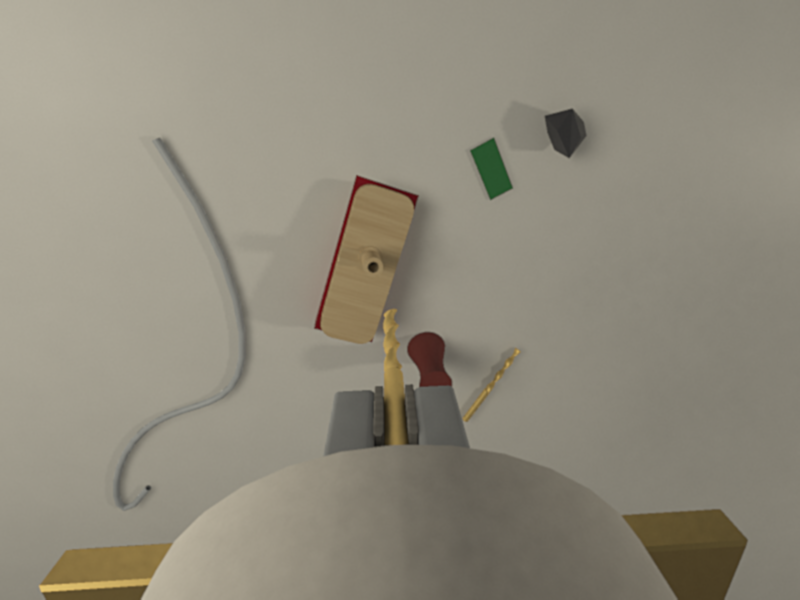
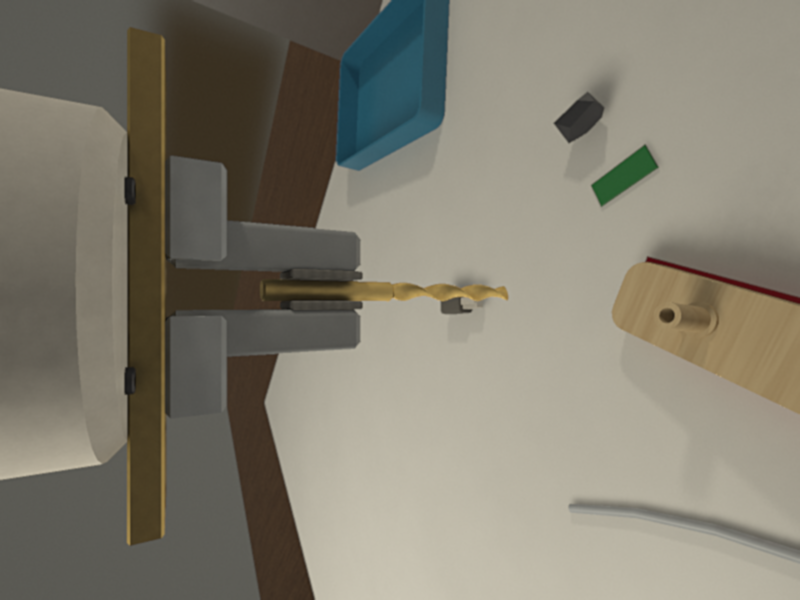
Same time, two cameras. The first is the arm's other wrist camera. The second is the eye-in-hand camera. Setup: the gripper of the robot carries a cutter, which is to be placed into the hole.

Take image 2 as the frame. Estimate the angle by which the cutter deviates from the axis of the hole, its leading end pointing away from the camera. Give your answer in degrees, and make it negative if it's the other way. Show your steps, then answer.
Leading end at x=505, y=293
50 mm back along its center line: x=365, y=291
If it were straight, that would be at x=361, y=273
The difference has a component of 4.4 px closer to the camera
At about 1.23 px/mm, that's 4.4 / 1.23 = 3.6 mm
Its rear end leans asin(3.6 / 50) = 4° that way, so its leading end points farther from the camera
Answer: 4

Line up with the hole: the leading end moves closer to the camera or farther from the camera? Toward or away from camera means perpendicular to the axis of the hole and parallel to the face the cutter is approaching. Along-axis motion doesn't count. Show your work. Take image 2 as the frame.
Image 2: leading end at x=505, y=293, hole at x=666, y=315
Image 1: leading end at x=390, y=312, hole at x=373, y=267
Let g be the gap along the axis, d the offset away from image 2's camera, and s the offset downward in image 2
s ≈ -0.1 mm
In image 2 it looks 45.1 mm out along the axis: 0.53 g + 0.85 d = 45.1
In image 1 it looks 17.9 mm out along the axis: 0.25 g - 0.91 d - 0.33 s = 17.9
Solving: g = 80.9 mm, d = 2.6 mm
Answer: closer

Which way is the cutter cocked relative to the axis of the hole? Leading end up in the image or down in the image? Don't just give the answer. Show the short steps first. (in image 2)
Leading end at x=505, y=293
50 mm back along its center line: x=365, y=291
If it were straight, that would be at x=361, y=273
The difference has a component of 16.9 px down in the image
At about 3.66 px/mm, that's 16.9 / 3.66 = 4.6 mm
Its rear end leans asin(4.6 / 50) = 5° that way, so its leading end points up in the image
Answer: up
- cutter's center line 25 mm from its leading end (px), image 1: x=392, y=344
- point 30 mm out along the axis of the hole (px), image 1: x=378, y=281
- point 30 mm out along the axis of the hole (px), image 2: x=616, y=308
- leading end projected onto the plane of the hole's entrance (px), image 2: x=661, y=314
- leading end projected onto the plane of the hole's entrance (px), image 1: x=373, y=263
